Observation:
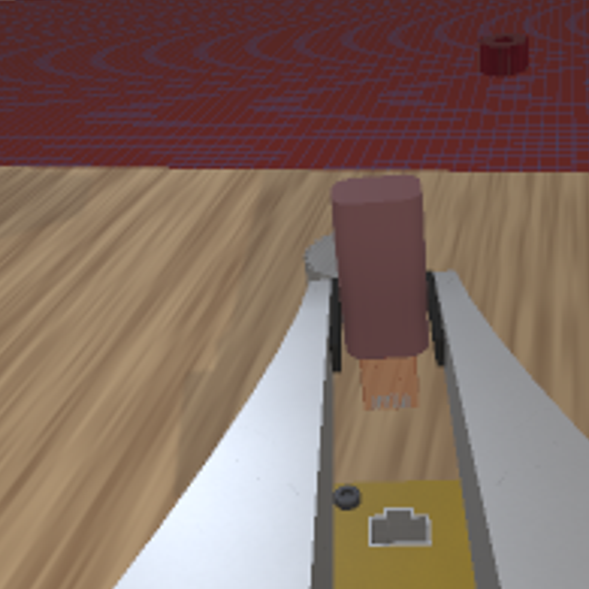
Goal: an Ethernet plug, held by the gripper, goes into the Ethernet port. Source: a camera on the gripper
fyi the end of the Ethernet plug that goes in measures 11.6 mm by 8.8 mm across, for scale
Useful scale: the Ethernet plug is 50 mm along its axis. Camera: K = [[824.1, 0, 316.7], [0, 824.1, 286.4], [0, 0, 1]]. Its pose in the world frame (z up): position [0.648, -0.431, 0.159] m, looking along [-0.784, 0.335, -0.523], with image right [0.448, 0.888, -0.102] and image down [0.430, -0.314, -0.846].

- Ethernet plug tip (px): [390, 399]
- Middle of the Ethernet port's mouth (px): [399, 530]
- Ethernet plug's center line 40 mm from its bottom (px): [379, 236]
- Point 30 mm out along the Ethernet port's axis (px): [391, 425]
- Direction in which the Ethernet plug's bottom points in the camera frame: [0.10, 0.85, 0.52]
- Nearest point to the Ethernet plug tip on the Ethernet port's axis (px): [392, 441]
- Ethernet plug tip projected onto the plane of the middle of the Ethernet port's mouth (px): [396, 486]
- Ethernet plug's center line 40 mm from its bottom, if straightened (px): [379, 236]
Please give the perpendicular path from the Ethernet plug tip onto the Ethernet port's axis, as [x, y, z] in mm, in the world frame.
[11.4, -6.4, 0.0]
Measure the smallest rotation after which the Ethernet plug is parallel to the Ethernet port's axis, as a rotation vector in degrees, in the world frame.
[0, 0, 0]
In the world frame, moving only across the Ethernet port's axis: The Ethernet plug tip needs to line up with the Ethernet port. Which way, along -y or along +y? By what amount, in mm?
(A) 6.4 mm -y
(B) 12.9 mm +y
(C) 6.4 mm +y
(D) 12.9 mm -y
A
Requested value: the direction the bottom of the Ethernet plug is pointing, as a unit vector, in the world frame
[0.00, 0.00, -1.00]
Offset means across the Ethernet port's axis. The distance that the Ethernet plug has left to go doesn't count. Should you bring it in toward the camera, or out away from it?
In toward the camera
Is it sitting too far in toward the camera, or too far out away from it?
Too far out away from it
